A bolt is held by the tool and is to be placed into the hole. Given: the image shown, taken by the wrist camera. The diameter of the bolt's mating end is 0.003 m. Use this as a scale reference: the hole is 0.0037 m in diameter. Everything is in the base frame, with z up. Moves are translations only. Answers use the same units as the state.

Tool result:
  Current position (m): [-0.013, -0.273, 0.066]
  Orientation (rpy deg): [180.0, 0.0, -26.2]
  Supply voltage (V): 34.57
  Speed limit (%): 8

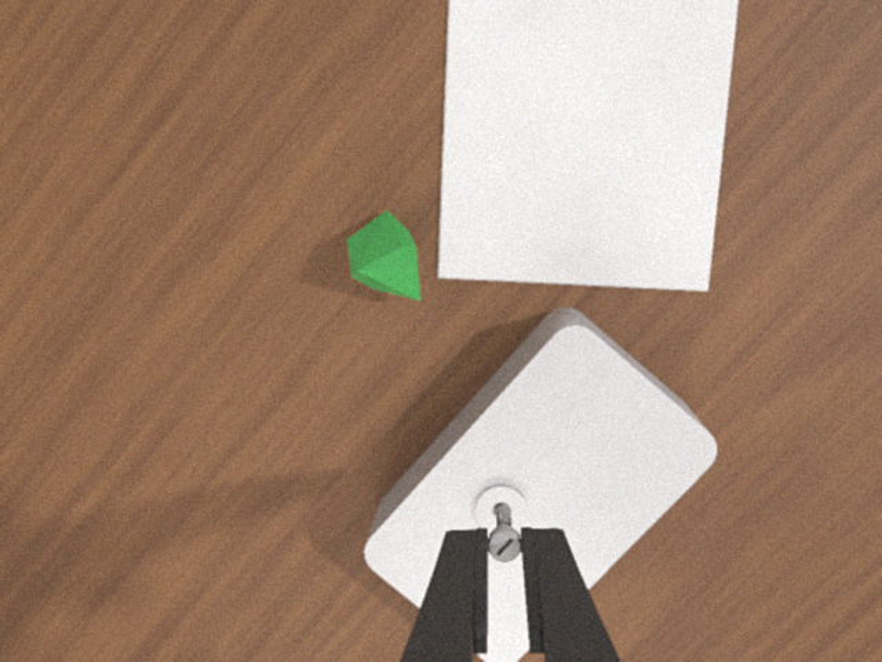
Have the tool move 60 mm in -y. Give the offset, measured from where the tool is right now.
[0.000, -0.060, 0.000]
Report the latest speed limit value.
8%
